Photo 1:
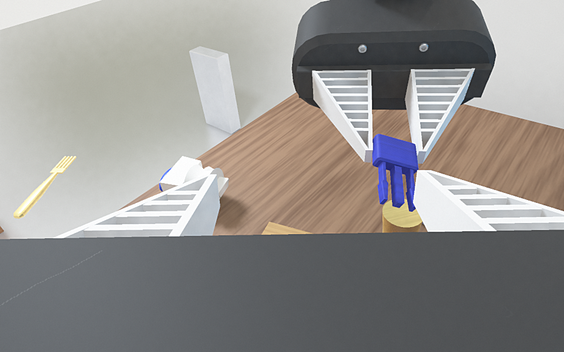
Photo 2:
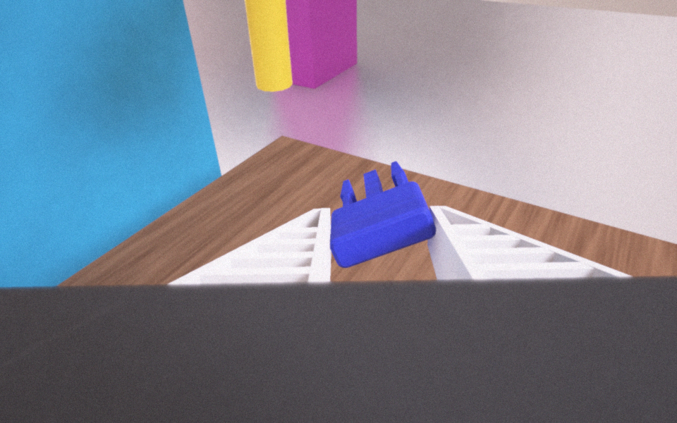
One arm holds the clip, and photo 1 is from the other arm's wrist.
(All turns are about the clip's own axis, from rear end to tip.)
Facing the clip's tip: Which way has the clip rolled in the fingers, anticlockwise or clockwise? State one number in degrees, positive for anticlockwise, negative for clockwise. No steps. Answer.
-21
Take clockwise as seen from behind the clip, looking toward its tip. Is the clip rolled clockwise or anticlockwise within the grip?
anticlockwise
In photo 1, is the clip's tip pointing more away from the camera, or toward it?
toward
